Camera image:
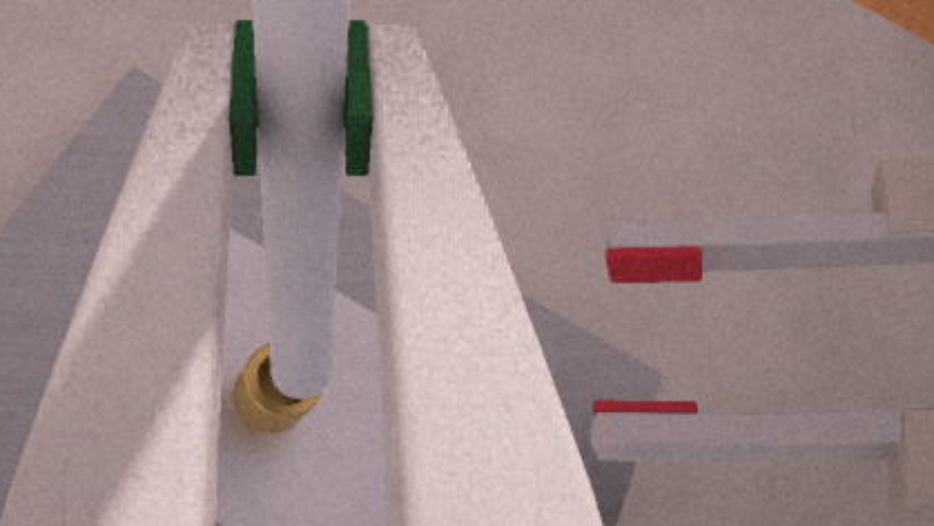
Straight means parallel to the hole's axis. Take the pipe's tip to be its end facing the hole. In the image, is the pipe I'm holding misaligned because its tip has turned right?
Yes

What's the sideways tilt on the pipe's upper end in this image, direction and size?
Left, 14.5°

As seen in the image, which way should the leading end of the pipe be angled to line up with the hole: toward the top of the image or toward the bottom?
top

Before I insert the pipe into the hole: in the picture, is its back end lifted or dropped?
Lifted

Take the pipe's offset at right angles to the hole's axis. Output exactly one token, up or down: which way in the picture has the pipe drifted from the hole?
down

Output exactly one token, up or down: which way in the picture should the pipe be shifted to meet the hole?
up

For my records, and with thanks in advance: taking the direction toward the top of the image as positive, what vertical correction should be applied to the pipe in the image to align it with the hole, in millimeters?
+2.7 mm
